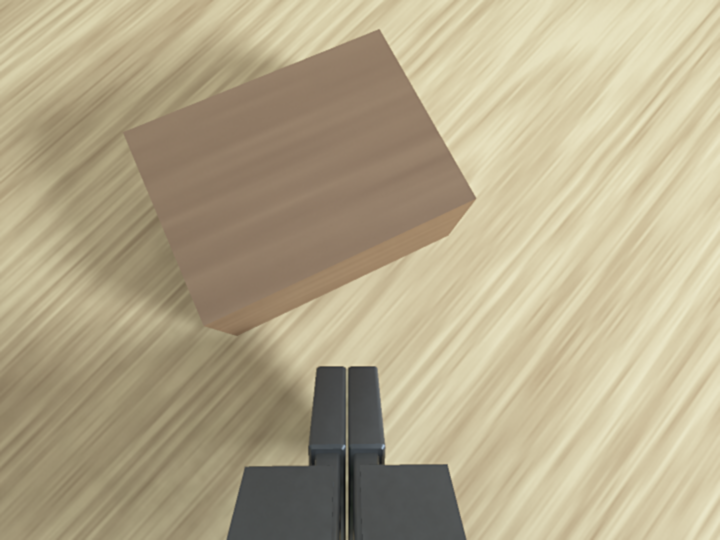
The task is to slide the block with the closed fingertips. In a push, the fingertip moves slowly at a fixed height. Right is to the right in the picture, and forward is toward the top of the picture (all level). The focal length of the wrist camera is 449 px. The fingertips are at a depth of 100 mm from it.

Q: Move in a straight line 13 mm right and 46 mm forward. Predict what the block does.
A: It slides, and turns counterclockwise by about 30° (seen from above).
